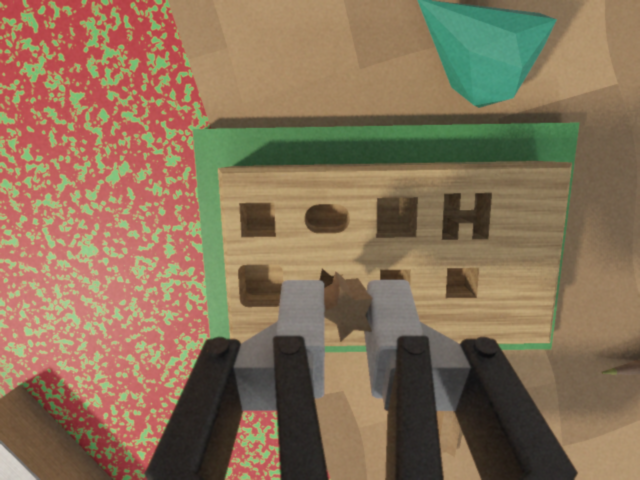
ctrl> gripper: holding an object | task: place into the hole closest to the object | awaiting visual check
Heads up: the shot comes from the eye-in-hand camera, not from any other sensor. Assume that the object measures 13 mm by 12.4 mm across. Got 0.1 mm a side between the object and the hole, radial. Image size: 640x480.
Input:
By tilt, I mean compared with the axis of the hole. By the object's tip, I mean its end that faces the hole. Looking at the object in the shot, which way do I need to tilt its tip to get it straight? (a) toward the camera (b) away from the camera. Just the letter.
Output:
a
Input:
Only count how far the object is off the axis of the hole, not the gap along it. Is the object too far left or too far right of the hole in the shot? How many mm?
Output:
Right, 4.6 mm
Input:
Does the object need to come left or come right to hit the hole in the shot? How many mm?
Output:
Left, 4.6 mm
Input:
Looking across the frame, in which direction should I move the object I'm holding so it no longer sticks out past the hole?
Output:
To the left.
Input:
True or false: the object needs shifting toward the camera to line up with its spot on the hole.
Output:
False
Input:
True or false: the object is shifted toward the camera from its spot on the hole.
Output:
True
